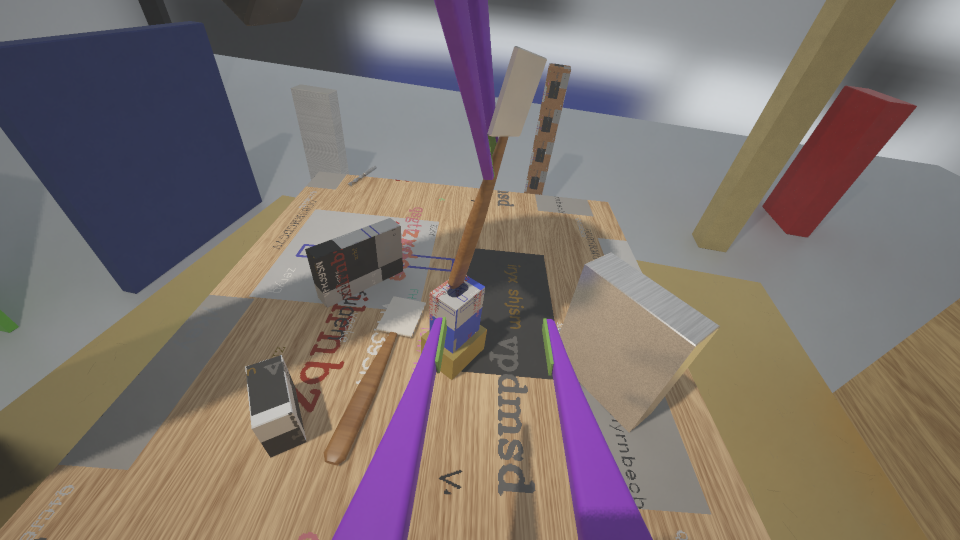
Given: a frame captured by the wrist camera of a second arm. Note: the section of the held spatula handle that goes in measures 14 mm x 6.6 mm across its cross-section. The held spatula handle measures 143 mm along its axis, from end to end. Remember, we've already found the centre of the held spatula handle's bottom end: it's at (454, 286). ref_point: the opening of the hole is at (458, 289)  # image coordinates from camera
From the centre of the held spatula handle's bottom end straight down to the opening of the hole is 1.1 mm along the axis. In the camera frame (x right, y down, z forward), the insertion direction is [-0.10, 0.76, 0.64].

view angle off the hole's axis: 47 deg
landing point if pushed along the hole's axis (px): (454, 287)

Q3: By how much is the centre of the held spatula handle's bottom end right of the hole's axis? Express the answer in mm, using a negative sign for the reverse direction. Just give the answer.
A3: -2.6

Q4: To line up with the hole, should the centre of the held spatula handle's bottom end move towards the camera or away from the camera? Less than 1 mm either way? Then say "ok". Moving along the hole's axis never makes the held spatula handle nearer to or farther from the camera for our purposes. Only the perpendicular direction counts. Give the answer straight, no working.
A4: towards

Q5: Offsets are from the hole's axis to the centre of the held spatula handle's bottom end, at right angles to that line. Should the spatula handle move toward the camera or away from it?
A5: toward
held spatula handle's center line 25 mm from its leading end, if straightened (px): (456, 257)
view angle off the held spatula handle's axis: 55 deg

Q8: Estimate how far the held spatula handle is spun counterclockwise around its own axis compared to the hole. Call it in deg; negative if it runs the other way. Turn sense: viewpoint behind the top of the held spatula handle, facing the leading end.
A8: 0

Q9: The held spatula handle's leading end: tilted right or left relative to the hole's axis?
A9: left

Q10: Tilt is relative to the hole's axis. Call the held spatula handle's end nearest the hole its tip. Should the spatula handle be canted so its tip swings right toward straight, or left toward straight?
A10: Right
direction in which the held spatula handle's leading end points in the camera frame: [-0.30, 0.81, 0.51]
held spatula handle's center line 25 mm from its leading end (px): (464, 255)

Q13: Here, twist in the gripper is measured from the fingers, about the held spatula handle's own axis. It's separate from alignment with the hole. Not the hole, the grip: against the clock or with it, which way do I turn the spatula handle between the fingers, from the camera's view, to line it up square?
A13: against

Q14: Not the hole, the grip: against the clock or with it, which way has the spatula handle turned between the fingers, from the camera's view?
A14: with

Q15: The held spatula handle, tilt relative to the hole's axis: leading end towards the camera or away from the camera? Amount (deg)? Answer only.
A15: 7 deg towards

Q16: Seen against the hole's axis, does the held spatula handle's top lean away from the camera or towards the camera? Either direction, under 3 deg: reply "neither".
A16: away
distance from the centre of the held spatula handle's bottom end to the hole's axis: 3.3 mm
